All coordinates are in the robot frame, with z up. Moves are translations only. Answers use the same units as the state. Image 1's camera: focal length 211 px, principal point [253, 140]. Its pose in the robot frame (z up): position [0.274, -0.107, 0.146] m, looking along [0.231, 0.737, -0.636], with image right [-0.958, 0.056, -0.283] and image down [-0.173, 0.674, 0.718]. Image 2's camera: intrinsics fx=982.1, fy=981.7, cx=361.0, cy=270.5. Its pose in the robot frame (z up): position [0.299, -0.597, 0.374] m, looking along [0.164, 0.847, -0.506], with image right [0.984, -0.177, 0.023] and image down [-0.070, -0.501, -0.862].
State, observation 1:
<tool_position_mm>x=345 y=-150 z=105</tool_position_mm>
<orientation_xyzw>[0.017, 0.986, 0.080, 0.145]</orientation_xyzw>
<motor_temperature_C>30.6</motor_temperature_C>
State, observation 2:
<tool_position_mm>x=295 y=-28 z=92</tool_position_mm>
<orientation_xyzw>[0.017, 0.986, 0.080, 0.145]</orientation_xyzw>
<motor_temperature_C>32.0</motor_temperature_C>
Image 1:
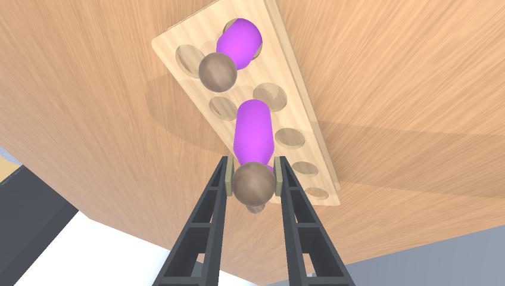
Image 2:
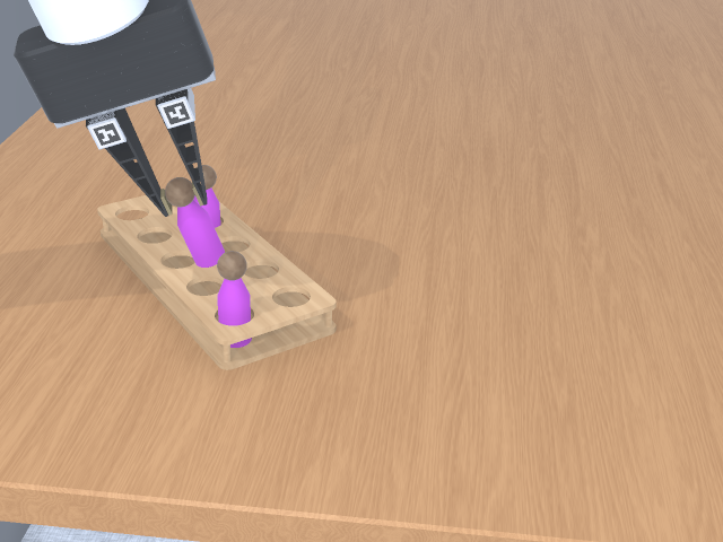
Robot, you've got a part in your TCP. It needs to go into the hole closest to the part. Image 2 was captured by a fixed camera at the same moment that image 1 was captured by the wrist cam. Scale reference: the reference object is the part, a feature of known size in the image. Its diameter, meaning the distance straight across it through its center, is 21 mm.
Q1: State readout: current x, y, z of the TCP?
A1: x=295 y=-28 z=92
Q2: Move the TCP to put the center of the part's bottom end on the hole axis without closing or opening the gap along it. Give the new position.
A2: x=291 y=-23 z=92
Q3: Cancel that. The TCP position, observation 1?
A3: x=345 y=-150 z=105
